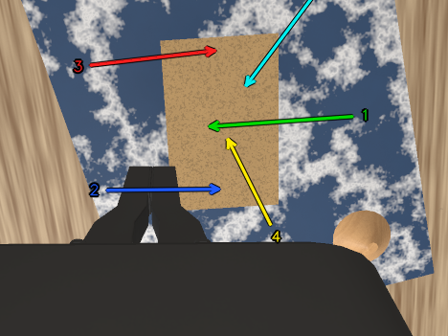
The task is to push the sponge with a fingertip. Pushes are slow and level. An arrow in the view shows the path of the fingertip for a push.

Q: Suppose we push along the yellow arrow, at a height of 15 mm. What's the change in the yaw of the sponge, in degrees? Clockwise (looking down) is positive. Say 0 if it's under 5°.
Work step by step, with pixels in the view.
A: The push goes from [270, 224] to [228, 139].
In the view, it goes mostly up.
The center of mass is at [219, 123].
The push's line passes through the center of mass.
Pushing up, through the center of mass, slides it with almost no turn.
Answer: 0
